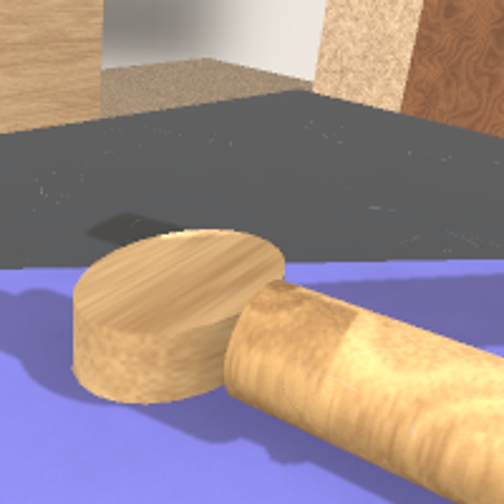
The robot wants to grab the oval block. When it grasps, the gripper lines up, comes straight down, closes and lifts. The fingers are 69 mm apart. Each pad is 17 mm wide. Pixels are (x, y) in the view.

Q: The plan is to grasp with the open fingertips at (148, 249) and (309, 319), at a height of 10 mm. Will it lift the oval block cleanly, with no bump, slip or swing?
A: Yes
